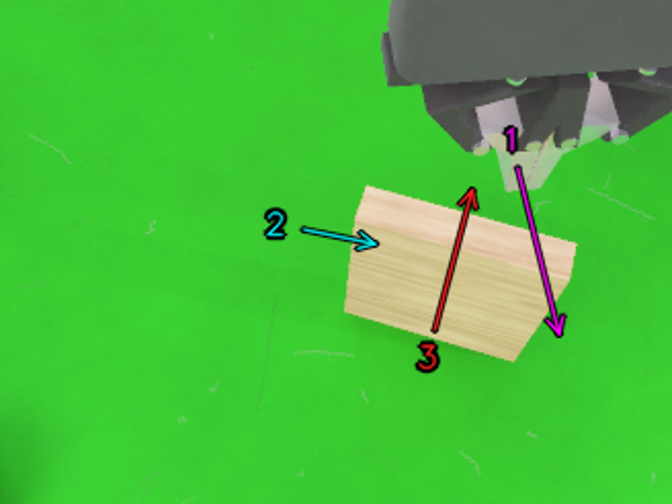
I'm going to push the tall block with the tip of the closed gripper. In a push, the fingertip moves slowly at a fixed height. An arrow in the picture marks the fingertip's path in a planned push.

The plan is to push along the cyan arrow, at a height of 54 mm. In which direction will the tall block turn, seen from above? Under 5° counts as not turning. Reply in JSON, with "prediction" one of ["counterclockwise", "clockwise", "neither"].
{"prediction": "neither"}
